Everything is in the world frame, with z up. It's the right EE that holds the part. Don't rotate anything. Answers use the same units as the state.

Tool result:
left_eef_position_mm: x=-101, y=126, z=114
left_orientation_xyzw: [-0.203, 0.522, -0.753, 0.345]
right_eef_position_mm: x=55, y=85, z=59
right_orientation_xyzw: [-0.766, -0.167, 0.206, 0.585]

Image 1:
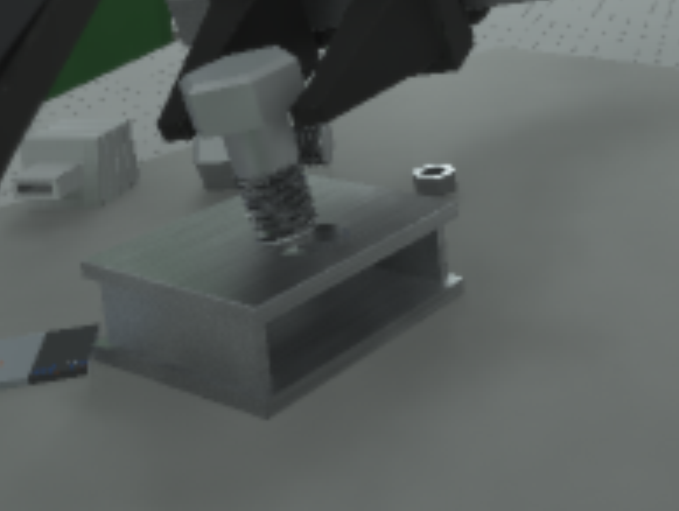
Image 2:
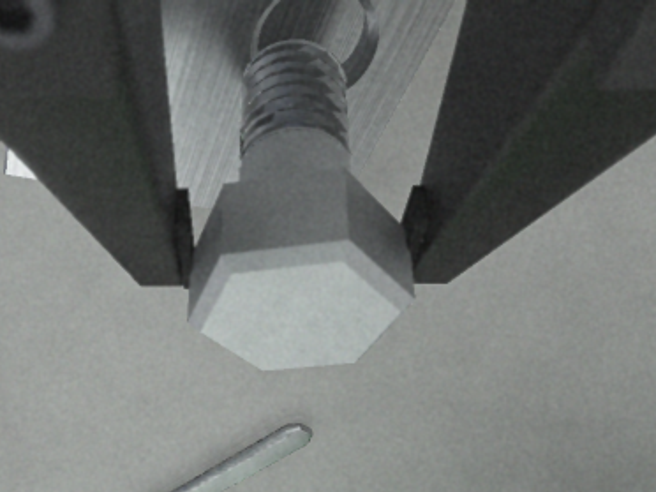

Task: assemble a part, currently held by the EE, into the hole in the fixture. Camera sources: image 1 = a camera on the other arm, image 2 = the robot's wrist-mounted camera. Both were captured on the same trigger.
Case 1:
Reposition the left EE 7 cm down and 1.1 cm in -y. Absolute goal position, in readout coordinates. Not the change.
x=-101, y=115, z=44
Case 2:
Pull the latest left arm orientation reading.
[-0.203, 0.522, -0.753, 0.345]
